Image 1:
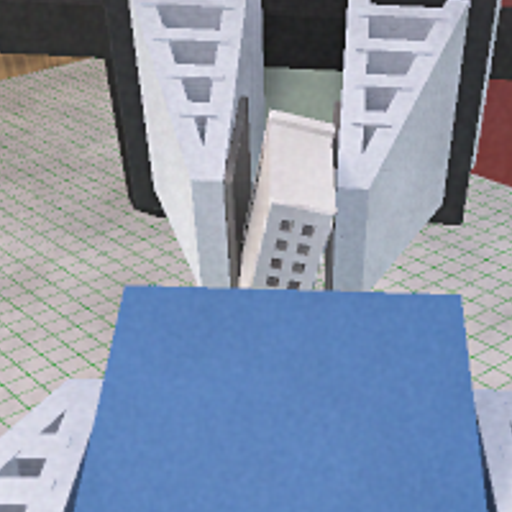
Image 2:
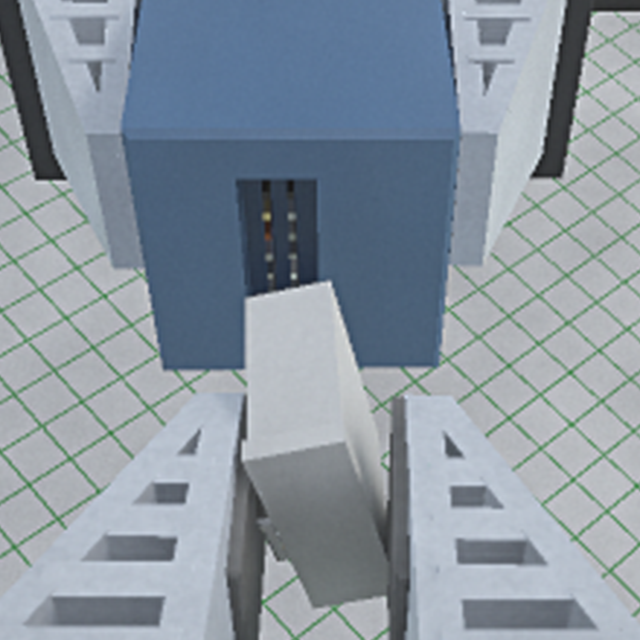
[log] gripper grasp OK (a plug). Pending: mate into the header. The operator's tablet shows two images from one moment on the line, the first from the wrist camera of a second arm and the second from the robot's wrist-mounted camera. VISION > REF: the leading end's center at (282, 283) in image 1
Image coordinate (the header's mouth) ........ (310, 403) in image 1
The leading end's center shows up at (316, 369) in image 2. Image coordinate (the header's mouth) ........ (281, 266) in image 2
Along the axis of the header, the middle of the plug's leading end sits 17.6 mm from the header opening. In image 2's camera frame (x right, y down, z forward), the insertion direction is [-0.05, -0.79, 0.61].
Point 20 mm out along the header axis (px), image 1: (313, 287)
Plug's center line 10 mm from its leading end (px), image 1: (283, 235)
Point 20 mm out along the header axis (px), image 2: (278, 404)
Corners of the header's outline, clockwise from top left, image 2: (235, 179), (316, 179), (320, 341), (250, 341)
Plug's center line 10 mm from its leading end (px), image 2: (322, 451)
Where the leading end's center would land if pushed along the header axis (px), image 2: (314, 249)
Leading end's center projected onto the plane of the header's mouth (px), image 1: (276, 387)

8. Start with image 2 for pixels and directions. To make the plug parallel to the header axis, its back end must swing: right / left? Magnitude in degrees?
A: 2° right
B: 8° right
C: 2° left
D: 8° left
C

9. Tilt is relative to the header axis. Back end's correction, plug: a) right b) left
b

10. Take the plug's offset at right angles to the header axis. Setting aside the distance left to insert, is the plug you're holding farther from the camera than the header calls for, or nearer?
Nearer

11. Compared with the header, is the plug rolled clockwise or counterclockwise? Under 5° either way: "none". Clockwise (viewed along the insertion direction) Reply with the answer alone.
Counterclockwise

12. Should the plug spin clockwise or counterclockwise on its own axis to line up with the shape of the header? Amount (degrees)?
13° clockwise

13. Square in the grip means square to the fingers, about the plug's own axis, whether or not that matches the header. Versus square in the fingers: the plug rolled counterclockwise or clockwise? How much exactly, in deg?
13° counterclockwise

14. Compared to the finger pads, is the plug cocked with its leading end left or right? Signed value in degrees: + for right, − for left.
-4

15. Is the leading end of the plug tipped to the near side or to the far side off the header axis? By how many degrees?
2° to the near side
